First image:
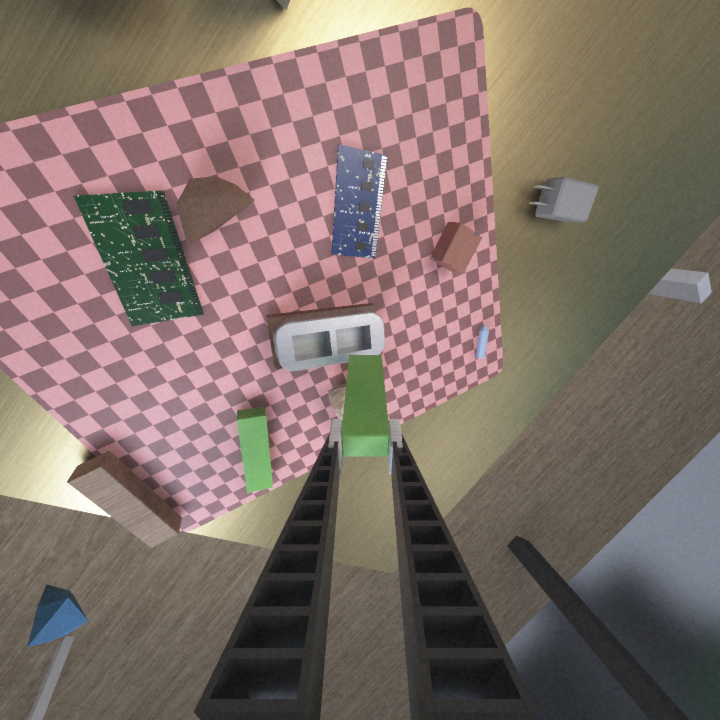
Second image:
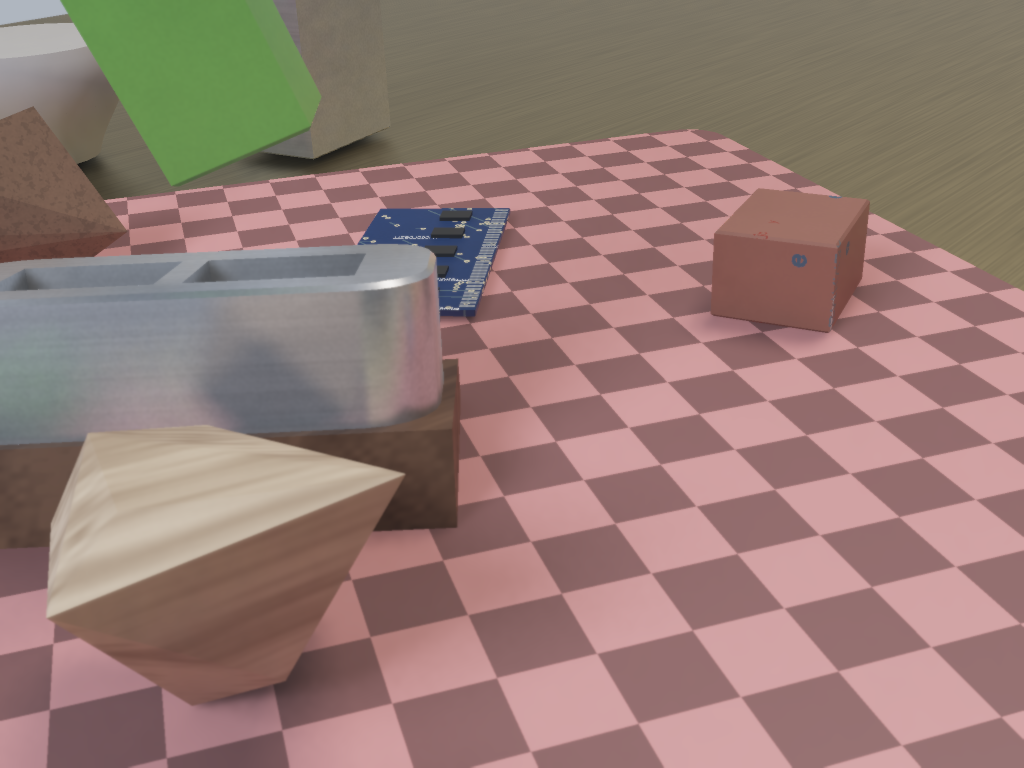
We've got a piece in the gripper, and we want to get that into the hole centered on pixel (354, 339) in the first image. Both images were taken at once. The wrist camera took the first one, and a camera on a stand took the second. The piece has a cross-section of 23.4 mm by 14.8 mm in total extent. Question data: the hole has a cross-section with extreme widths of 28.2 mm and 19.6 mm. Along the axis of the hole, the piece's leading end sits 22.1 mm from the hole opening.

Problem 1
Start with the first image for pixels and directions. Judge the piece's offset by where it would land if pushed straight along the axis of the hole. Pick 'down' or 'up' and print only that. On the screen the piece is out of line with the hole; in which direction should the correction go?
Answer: up

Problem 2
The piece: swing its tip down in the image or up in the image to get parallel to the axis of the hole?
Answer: down

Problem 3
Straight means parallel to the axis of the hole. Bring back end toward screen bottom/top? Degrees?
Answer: Toward screen top, 14°

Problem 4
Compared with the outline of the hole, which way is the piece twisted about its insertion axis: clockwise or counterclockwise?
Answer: It's twisted clockwise.

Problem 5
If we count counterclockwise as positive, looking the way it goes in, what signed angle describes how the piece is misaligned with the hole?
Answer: -2°

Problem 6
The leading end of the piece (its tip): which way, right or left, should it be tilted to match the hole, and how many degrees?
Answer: Left, 19°

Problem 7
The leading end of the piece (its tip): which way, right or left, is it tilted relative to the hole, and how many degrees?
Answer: Right, 19°
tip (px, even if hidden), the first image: (365, 363)
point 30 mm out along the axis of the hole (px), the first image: (367, 347)
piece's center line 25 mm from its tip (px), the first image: (365, 381)
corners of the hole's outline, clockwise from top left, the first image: (335, 329), (369, 324), (371, 348), (338, 354)
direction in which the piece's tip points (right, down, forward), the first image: [0.00, -0.49, 0.87]
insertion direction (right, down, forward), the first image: [-0.34, -0.25, 0.91]
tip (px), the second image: (250, 144)
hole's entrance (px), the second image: (278, 267)
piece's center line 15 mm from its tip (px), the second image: (200, 54)
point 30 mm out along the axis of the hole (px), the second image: (259, 86)
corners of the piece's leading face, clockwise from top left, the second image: (196, 156), (319, 103), (309, 130), (178, 186)
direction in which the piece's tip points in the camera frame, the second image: [0.38, 0.79, 0.48]
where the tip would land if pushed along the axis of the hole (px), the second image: (265, 284)
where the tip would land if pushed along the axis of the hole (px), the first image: (355, 356)

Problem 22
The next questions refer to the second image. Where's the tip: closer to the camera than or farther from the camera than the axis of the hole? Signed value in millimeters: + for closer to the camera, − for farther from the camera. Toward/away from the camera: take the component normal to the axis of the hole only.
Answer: +13.7

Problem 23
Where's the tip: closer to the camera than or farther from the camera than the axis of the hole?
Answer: closer
